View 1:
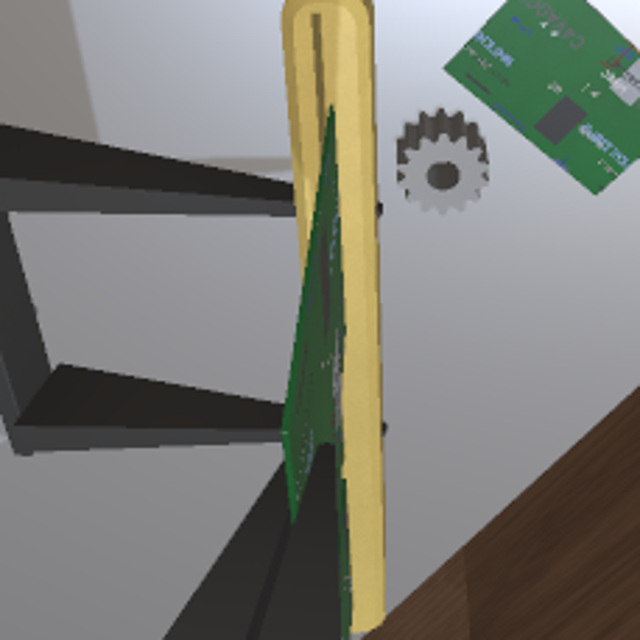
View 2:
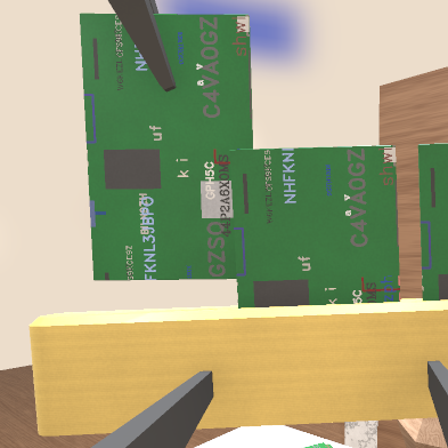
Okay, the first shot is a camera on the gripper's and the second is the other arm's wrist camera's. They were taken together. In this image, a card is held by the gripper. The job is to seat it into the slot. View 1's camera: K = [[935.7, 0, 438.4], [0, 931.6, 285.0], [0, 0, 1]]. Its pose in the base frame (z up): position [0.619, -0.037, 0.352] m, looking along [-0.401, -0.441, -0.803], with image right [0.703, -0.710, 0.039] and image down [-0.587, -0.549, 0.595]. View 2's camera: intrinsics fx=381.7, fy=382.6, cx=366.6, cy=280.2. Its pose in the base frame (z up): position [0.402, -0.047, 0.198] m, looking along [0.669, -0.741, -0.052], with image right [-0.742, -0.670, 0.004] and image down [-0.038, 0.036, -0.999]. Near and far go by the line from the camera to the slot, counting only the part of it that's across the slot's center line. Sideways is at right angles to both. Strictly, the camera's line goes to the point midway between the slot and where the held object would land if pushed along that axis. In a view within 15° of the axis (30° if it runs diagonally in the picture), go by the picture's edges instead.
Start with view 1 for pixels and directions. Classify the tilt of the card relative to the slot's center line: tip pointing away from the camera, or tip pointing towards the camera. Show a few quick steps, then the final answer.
If it were straight, the card would be seen about 31° from end-on
It's seen about 32° from end-on
Its tail end leans 32 - 31 = 1° away from the camera, so its tip points towards the camera
So: Towards

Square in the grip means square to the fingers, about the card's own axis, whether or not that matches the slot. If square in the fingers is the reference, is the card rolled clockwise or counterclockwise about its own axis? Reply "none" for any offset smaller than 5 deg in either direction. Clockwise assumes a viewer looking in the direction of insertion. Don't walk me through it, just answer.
none

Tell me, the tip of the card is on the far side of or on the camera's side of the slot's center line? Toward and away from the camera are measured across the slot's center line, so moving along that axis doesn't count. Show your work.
View 1: tip at [338, 227], slot at [323, 146]
View 2: tip at [176, 279], slot at [133, 312]
Let g be the gap along the axis, d the offset away from view 1's camera, and s the offset to the right in view 1
s ≈ 5.0 mm
In view 1 it looks 15.6 mm out along the axis: 0.44 g + 0.9 d - 0.03 s = 15.6
In view 2 it looks 9.7 mm out along the axis: 1.0 g - 0.06 d + 0.07 s = 9.7
Solving: g = 10.1 mm, d = 12.6 mm
So: Far side

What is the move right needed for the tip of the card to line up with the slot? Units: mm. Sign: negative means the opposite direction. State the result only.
-5.0

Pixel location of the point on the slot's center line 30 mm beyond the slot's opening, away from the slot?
[312, 220]

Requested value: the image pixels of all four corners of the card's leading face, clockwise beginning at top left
[329, 111], [334, 111], [346, 326], [341, 326]

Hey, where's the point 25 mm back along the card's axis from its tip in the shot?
[330, 300]

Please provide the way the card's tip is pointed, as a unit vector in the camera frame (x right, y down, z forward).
[-0.03, -0.58, 0.81]

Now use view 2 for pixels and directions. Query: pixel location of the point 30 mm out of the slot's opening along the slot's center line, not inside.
[126, 220]

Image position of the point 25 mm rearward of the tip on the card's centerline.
[173, 204]

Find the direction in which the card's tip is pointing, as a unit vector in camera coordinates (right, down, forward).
[0.01, 1.00, 0.06]

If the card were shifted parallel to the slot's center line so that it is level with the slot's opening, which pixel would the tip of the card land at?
[177, 309]

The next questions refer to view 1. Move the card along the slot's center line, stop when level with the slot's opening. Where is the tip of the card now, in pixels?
[340, 203]
